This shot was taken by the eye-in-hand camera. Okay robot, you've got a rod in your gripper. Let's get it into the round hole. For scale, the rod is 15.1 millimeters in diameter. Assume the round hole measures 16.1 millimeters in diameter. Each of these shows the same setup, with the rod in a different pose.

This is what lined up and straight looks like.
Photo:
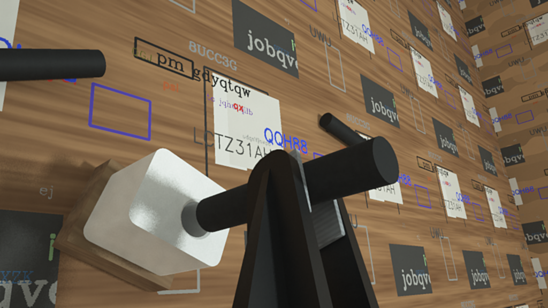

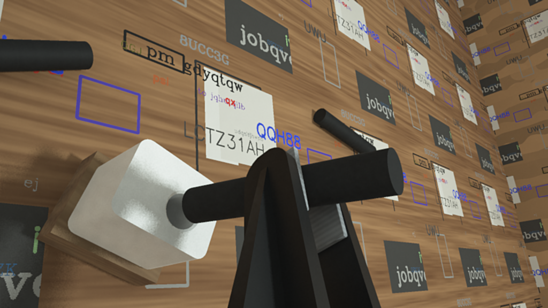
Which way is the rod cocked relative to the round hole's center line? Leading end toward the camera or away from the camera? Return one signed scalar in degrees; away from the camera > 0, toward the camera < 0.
-8
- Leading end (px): (195, 205)
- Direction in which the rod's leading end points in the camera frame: [-0.83, 0.19, 0.52]
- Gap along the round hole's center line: 11 mm

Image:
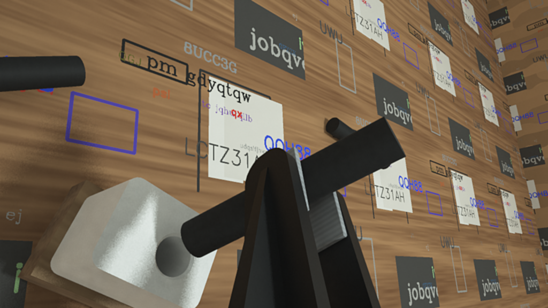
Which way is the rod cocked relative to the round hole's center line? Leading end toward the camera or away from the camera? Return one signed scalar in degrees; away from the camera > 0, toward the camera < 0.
-21
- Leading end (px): (193, 239)
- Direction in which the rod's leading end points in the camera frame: [-0.84, 0.46, 0.30]
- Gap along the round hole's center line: 10 mm

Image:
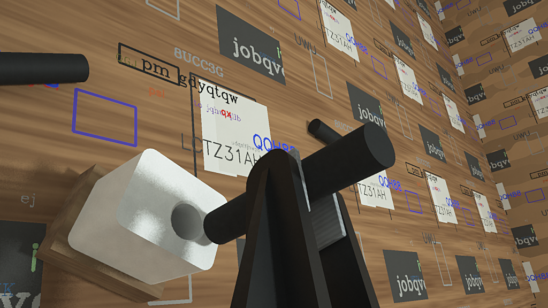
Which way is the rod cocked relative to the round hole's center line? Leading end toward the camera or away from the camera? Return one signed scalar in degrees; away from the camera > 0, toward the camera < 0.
+4
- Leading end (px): (218, 227)
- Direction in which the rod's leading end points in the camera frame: [-0.66, 0.41, 0.64]
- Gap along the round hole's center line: 7 mm

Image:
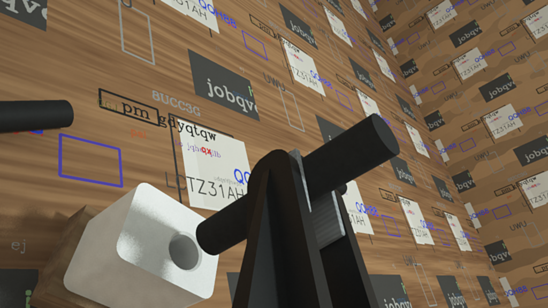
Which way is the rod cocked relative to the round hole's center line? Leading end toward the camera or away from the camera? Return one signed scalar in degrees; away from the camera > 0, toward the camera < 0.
0
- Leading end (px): (210, 238)
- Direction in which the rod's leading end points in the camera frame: [-0.72, 0.48, 0.50]
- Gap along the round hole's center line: 16 mm

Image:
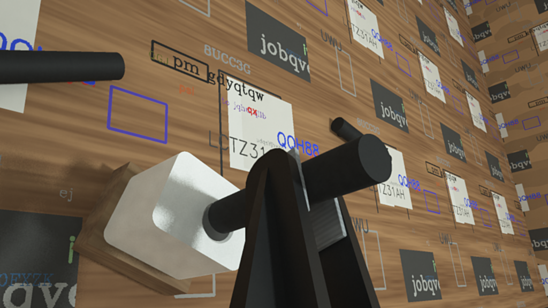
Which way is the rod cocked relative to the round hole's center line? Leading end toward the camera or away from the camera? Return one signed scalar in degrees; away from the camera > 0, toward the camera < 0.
+8
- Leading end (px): (223, 216)
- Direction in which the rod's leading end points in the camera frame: [-0.62, 0.31, 0.72]
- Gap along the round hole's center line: 2 mm

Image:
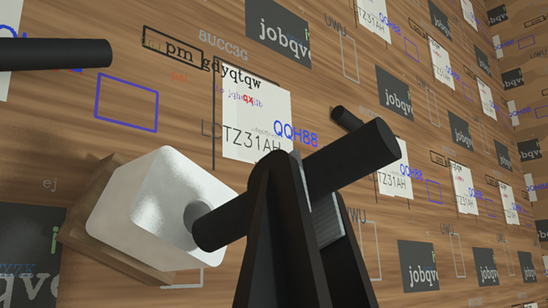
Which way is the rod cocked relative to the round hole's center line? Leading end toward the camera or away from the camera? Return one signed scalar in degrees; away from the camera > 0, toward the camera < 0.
-10
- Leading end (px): (205, 235)
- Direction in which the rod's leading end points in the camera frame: [-0.75, 0.45, 0.48]
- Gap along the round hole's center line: 8 mm

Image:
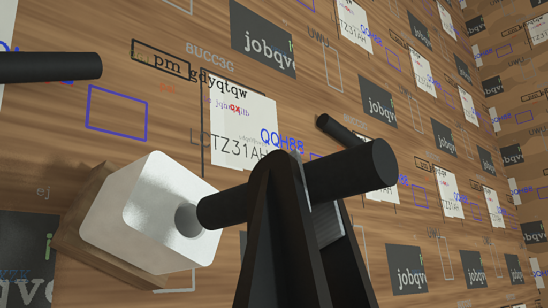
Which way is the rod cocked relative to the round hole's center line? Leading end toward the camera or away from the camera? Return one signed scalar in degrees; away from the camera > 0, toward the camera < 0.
0
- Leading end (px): (210, 213)
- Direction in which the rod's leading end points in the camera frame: [-0.72, 0.27, 0.64]
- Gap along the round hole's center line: 14 mm
